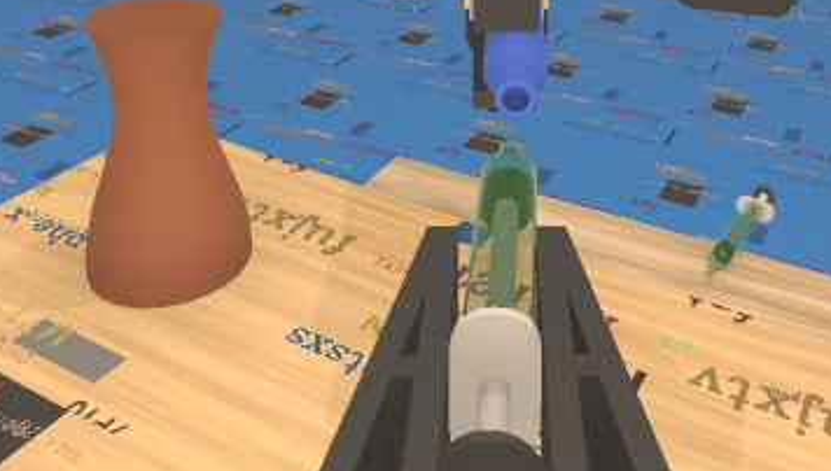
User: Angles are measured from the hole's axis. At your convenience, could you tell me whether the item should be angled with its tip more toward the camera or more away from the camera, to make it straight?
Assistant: Toward
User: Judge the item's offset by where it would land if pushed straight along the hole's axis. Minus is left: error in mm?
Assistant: -1.0 mm
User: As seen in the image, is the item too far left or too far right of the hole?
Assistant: Too far left
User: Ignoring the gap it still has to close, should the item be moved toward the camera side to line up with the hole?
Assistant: Yes
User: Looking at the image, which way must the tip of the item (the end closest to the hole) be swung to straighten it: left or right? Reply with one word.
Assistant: left
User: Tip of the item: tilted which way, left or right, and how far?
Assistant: 2° to the right
